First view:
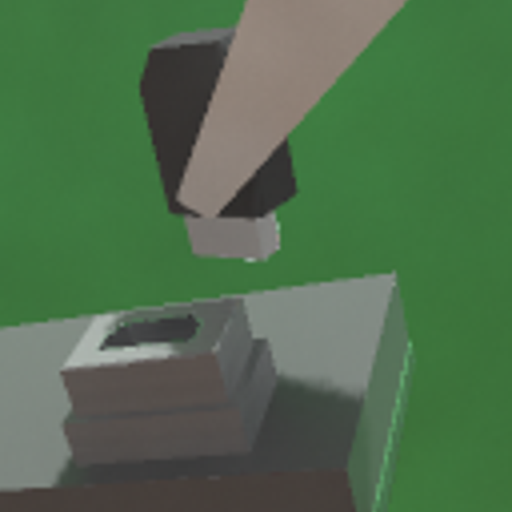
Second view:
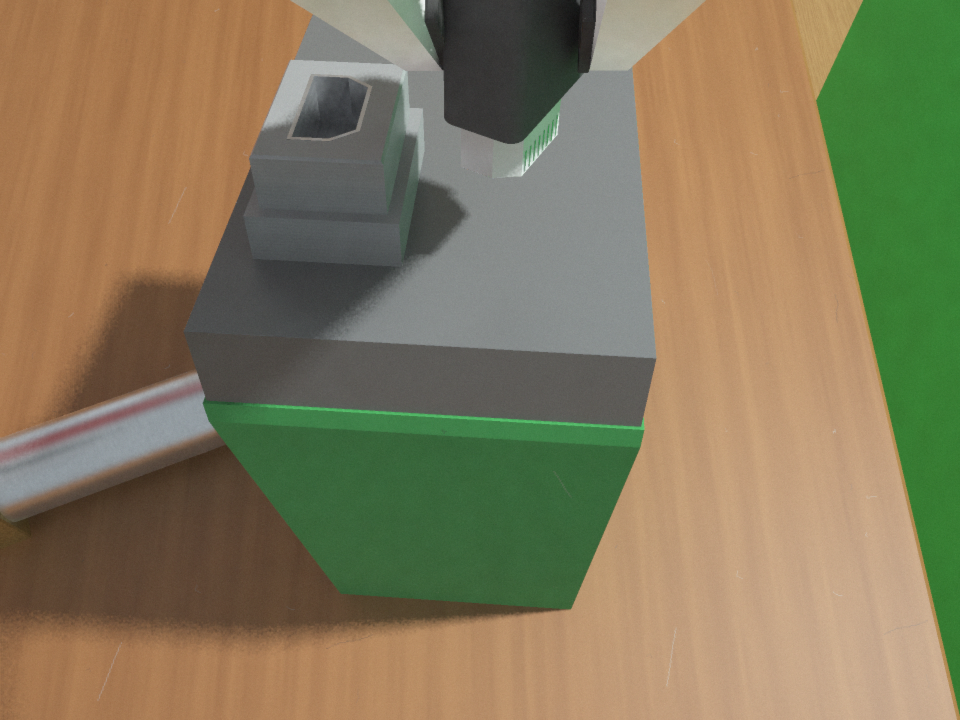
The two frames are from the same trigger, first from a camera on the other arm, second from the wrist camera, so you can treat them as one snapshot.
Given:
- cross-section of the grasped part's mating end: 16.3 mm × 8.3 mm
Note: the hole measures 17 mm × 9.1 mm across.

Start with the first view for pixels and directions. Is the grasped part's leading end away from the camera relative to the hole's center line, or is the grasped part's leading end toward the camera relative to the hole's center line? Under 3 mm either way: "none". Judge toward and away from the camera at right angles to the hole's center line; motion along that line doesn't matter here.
away
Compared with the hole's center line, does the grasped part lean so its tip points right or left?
left
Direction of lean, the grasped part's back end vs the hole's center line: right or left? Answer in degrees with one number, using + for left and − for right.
-2
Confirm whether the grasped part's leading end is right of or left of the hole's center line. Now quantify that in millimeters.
18.9 mm right
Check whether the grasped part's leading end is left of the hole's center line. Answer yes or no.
no
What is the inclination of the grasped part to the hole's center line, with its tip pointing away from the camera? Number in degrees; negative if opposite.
0
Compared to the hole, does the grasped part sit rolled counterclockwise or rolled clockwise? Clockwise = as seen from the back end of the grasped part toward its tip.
clockwise
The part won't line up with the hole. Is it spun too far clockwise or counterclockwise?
It's spun 25° too far clockwise.
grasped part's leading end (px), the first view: [241, 248]
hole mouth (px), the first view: [151, 332]
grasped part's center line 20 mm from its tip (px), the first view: [218, 142]
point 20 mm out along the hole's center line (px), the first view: [118, 221]
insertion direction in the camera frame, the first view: [0.31, 0.83, 0.46]
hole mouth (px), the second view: [332, 106]
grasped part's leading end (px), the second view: [513, 147]
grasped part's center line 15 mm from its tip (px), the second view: [519, 52]
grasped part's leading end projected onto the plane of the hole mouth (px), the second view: [513, 152]
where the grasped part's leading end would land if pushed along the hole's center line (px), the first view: [242, 253]
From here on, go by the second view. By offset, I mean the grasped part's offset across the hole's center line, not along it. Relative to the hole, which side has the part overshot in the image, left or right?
Right
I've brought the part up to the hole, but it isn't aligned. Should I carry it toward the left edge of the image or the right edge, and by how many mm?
The left edge, 26.5 mm
